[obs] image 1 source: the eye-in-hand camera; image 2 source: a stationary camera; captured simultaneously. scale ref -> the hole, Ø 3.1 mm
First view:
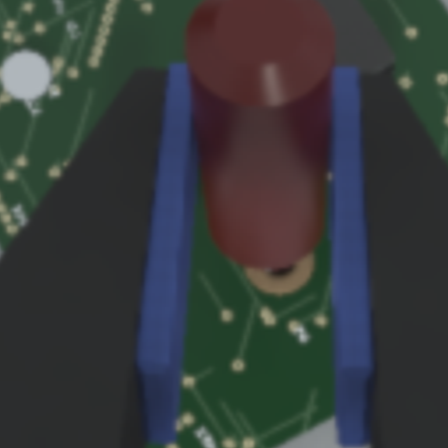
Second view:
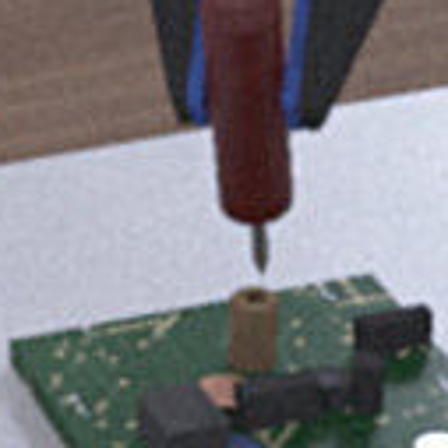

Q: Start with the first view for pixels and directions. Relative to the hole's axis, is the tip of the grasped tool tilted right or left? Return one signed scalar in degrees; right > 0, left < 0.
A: -1
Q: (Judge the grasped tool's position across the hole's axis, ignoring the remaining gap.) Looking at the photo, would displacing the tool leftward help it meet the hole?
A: No
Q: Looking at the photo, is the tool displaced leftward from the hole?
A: Yes
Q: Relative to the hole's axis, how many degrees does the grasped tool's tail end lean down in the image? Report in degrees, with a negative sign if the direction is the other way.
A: -19
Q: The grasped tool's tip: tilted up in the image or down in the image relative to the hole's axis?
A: Down
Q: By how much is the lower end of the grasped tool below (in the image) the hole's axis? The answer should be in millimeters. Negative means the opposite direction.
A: 0.9
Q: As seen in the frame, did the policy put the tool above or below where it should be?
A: Below
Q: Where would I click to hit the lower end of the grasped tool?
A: (268, 270)
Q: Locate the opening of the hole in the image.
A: (278, 261)
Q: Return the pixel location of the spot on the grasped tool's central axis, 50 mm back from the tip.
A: (259, 28)
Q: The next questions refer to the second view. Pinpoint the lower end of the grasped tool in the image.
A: (262, 275)
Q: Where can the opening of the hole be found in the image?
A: (254, 296)
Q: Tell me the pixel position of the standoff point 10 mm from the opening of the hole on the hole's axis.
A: (256, 229)
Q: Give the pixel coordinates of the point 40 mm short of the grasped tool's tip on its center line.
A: (244, 55)
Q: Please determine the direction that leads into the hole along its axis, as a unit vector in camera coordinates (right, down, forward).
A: [0.06, 0.84, 0.54]
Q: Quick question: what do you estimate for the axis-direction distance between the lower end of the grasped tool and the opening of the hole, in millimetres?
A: 2.7 mm
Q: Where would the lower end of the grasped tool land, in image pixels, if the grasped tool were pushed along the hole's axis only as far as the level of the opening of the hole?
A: (261, 293)
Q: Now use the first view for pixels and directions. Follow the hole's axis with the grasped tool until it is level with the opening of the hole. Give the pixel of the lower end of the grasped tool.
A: (269, 270)
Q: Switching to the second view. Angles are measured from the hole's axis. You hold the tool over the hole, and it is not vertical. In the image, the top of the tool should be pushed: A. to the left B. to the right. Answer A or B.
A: B
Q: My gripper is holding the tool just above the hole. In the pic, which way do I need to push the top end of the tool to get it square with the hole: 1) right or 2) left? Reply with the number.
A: 1
